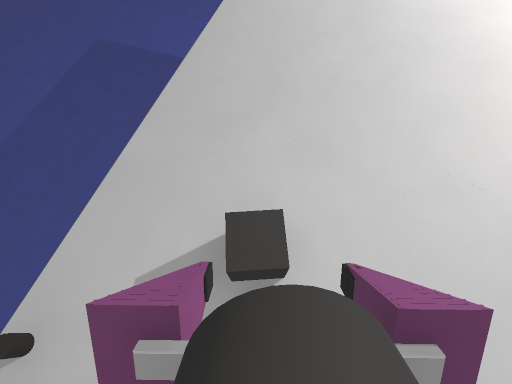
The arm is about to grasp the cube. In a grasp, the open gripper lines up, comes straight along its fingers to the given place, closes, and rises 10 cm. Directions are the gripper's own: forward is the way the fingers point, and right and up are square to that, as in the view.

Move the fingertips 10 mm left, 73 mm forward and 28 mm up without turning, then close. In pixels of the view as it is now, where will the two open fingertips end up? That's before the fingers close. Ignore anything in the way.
(215, 193) and (304, 194)

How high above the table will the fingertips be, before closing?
56 mm

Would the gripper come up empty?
Yes

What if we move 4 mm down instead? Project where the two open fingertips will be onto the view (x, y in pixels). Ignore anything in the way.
(213, 279) and (340, 280)

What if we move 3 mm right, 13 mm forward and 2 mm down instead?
(222, 265) and (339, 266)

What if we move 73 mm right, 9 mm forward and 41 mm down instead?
(334, 326) and (449, 328)

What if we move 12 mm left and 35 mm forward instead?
(203, 246) and (307, 247)
